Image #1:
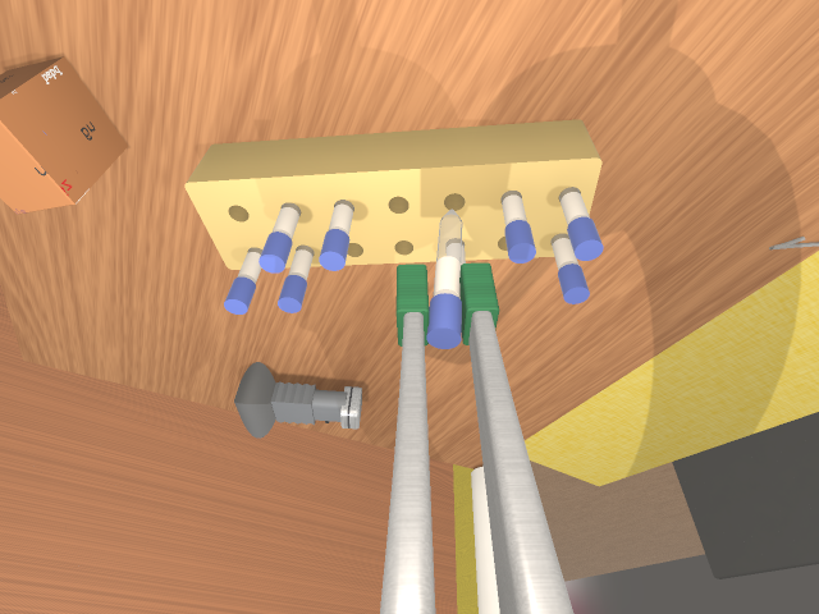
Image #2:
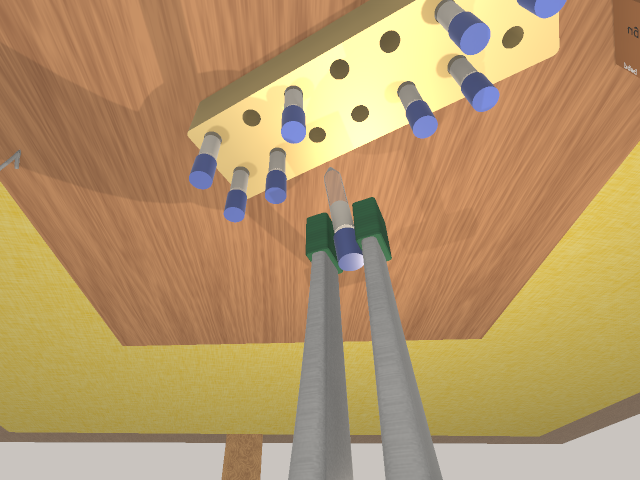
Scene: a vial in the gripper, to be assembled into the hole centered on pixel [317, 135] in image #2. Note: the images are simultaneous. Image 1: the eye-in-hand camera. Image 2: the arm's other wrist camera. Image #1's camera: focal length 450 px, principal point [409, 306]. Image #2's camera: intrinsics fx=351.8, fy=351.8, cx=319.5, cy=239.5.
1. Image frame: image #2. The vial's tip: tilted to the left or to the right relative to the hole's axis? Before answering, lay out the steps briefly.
Tip at [330, 168]
50 mm back along its center line: [345, 234]
If it were straight, that would be at [338, 237]
The difference has a component of 7.0 px to the right
At about 2.34 px/mm, that's 7.0 / 2.34 = 3.0 mm
Its back end leans asin(3.0 / 50) = 3° that way, so its tip points to the left
Final answer: left
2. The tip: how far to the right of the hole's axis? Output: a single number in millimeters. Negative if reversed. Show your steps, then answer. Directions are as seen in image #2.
Tip at [330, 168], hole at [317, 135]
Gap along the axis ≈ 20.5 mm
Pushed straight in, it lands at [327, 147]
Its miss has a component of 9.1 px to the right
Scale that way ≈ 1.79 px/mm
Offset = 9.1 / 1.79 = 5.1 mm
Final answer: 5.1
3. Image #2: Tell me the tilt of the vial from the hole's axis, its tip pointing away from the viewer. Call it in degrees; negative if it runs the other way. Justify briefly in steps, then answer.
Tip at [330, 168]
50 mm back along its center line: [345, 234]
If it were straight, that would be at [338, 237]
The difference has a component of 1.8 px toward the viewer
At about 1.62 px/mm, that's 1.8 / 1.62 = 1.1 mm
Its back end leans asin(1.1 / 50) = 1° that way, so its tip points away from the viewer
Final answer: 1
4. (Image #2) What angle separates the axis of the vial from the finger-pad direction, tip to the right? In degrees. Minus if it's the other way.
-6
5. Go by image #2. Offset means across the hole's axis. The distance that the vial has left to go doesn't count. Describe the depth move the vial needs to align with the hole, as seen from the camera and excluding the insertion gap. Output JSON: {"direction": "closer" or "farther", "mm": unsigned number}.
{"direction": "closer", "mm": 8.6}
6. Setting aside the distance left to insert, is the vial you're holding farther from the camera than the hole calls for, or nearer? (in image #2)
Farther
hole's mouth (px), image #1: [454, 202]
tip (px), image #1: [451, 211]
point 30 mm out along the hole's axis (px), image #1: [456, 245]
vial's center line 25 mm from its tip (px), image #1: [449, 251]
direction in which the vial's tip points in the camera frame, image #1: [0.10, -0.74, 0.66]
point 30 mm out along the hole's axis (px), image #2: [320, 166]
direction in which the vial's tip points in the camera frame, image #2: [-0.11, -0.70, 0.70]
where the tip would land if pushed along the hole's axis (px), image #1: [450, 183]
